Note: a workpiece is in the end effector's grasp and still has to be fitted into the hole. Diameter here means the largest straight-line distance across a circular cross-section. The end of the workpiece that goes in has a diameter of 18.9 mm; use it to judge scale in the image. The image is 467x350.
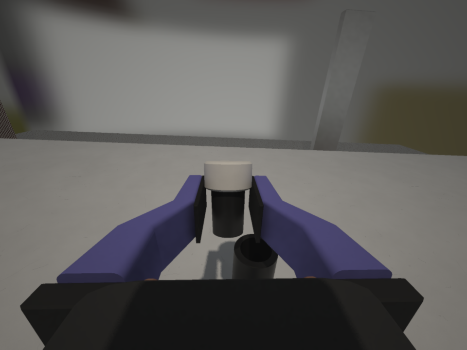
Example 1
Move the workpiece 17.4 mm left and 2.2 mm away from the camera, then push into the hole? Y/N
No. That move goes the wrong way. Swing the workpiece's top 4° right and 18° towards the camera, pivoting on its bottom. Move the workpiece 17.4 mm right and 2.2 mm away from the camera. Then slide it straight in.
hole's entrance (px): (255, 248)
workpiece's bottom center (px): (228, 231)
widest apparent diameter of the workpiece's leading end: 30 px
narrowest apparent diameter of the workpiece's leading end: 12 px
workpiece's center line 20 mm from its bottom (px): (228, 197)
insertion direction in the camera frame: [-0.05, 0.91, 0.42]
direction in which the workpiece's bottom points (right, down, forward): [-0.01, 0.99, 0.11]
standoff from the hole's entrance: 13.2 mm
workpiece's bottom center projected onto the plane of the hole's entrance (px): (227, 248)
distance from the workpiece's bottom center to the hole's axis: 17.5 mm
